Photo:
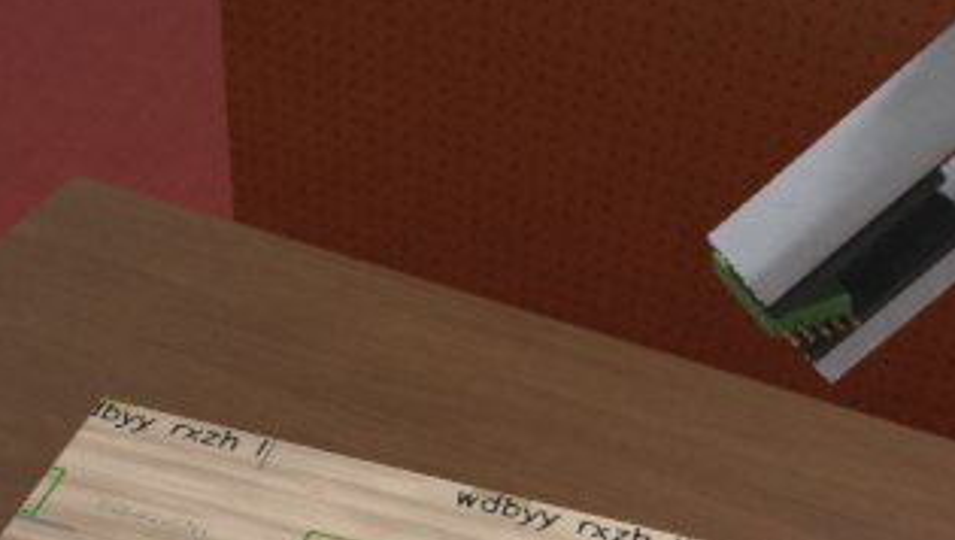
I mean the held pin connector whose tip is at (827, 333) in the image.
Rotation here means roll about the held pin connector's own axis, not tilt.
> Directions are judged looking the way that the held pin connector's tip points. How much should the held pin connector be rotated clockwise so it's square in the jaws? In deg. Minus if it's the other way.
+27
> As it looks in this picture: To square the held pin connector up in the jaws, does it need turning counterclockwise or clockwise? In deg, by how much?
27° counterclockwise
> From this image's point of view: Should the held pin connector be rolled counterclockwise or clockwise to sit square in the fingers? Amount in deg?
27° counterclockwise
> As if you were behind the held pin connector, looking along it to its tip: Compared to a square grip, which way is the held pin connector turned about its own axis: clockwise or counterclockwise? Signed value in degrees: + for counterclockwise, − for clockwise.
+27
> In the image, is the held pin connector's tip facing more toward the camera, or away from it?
Toward
